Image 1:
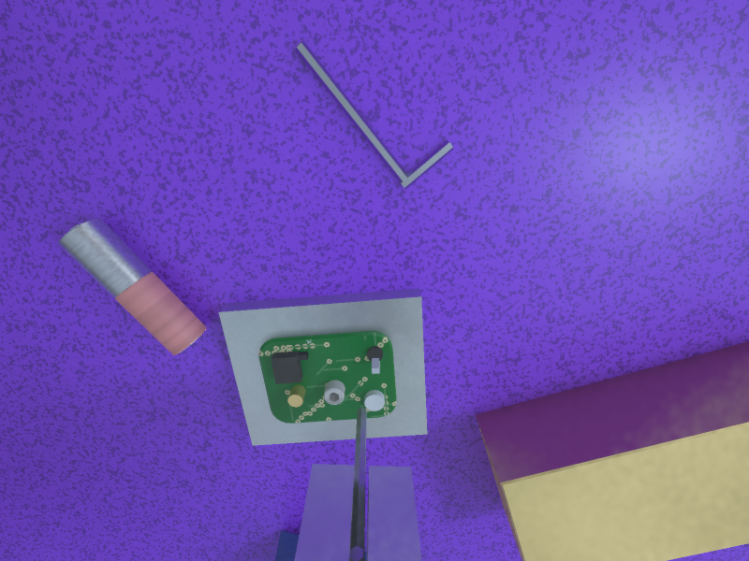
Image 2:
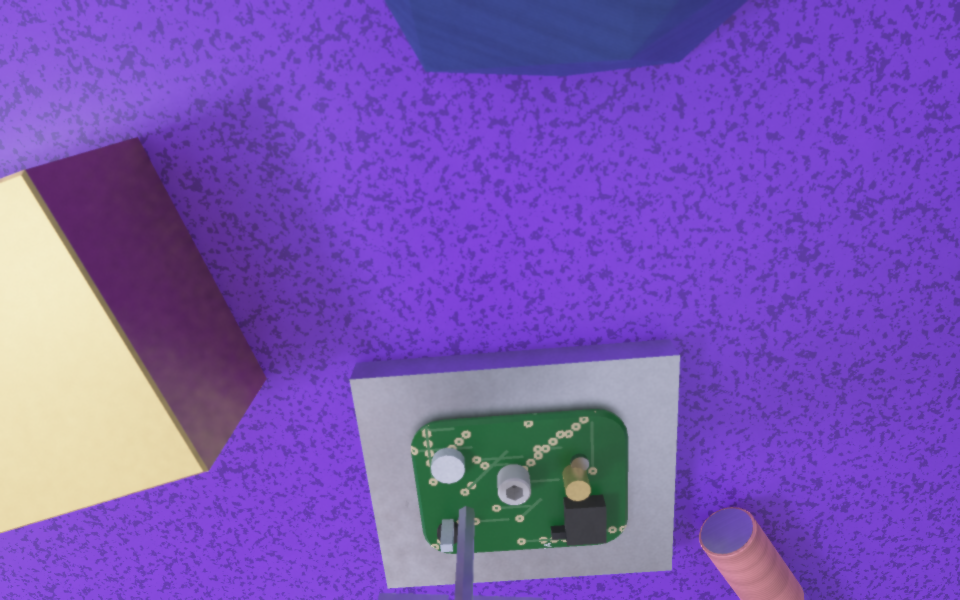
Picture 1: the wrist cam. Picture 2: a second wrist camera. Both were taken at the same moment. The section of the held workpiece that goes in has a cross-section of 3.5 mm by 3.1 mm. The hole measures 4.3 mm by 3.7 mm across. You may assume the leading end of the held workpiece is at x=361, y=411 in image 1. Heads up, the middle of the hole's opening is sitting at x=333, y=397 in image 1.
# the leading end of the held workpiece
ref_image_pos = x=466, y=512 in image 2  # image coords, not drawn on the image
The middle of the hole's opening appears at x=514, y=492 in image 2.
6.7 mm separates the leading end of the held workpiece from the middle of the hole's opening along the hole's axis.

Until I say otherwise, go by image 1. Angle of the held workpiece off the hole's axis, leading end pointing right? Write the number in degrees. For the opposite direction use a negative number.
-0.4

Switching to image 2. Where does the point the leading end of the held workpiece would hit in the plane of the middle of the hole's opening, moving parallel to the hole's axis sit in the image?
x=467, y=490

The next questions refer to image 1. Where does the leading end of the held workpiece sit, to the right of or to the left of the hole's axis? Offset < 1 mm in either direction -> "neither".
right

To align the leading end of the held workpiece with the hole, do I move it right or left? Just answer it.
left

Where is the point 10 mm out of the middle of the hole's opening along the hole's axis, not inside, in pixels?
x=330, y=416

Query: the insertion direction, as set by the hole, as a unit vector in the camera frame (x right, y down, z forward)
[0.00, -0.36, 0.93]

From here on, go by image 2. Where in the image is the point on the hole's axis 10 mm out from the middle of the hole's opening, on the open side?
x=517, y=525

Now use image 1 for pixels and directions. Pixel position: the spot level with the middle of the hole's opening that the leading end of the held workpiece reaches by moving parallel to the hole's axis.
x=362, y=398

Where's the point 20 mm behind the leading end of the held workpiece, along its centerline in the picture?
x=360, y=456

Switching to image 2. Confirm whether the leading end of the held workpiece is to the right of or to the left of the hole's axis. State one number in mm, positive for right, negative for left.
-10.2

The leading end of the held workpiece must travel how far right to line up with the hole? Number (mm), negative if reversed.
10.2
